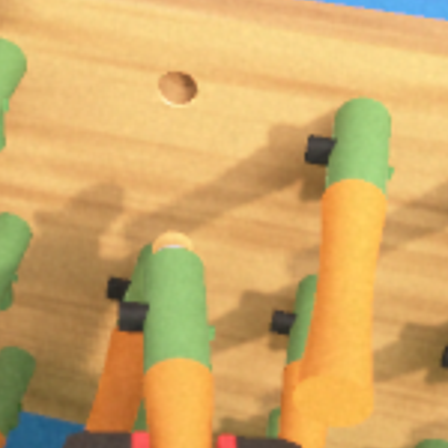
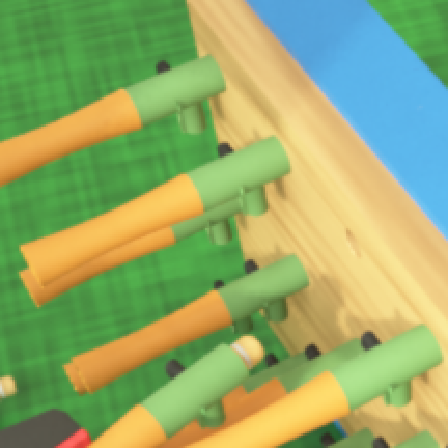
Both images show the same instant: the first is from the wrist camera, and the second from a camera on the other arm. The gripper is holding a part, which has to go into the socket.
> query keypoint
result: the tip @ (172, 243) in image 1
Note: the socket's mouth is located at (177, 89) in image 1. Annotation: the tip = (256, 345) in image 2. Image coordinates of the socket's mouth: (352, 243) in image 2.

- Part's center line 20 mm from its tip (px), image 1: (177, 357)
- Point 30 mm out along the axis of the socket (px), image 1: (128, 222)
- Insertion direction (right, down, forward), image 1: [0.25, -0.64, 0.73]
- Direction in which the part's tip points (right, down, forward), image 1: [0.02, -0.64, 0.77]
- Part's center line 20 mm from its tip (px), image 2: (168, 411)
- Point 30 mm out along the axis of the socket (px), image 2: (204, 315)
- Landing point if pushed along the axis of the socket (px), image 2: (368, 289)
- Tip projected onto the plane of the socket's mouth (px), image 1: (204, 139)

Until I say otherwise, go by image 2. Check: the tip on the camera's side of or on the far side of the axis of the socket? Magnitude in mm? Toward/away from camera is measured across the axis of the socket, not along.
3.6 mm to the far side

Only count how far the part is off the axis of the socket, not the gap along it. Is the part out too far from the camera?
Yes

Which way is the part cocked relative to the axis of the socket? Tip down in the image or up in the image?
Up

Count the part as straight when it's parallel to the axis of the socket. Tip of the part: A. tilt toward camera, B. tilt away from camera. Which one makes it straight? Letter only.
A

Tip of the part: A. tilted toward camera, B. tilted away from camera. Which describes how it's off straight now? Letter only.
B
